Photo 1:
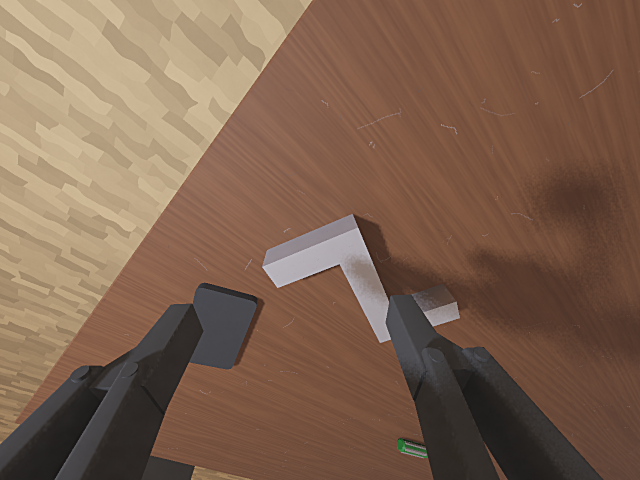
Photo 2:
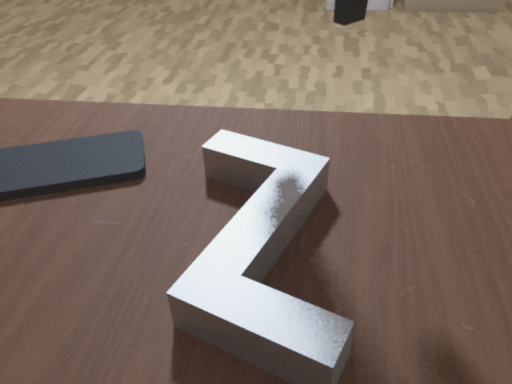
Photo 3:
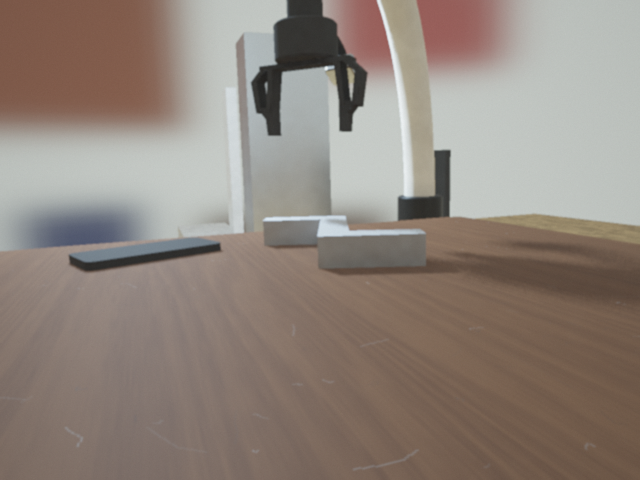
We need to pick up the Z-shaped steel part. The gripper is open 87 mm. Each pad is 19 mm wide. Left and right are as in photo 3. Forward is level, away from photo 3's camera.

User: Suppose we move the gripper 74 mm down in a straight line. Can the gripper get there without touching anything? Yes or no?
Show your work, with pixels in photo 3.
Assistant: Path of the gripper's tip: [308, 133] to [310, 194]
Height above the table: 128 mm to 54 mm
Nothing is in the way.
Answer: Yes
